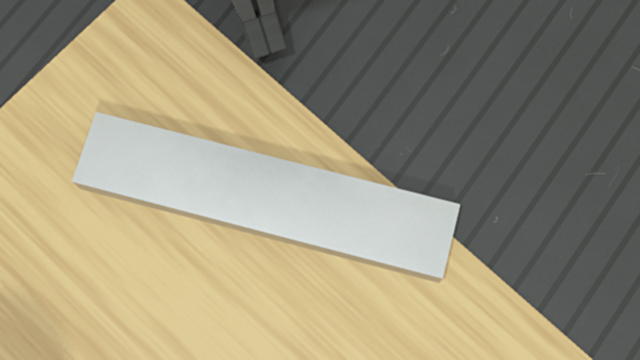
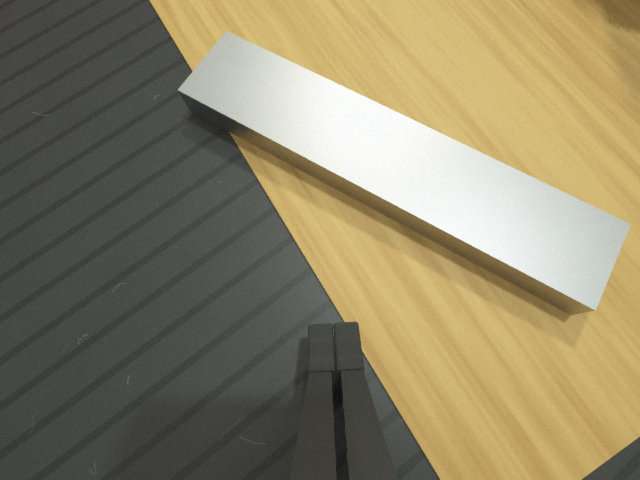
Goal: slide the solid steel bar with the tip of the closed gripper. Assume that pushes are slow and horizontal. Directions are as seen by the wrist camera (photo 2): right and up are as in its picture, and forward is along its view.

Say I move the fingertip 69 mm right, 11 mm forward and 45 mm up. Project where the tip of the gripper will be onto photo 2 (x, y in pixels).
(522, 210)

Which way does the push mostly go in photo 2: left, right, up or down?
right

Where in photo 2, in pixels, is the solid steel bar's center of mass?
(383, 160)

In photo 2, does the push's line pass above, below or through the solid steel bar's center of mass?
Below it

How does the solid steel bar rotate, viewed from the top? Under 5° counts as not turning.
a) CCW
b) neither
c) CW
a
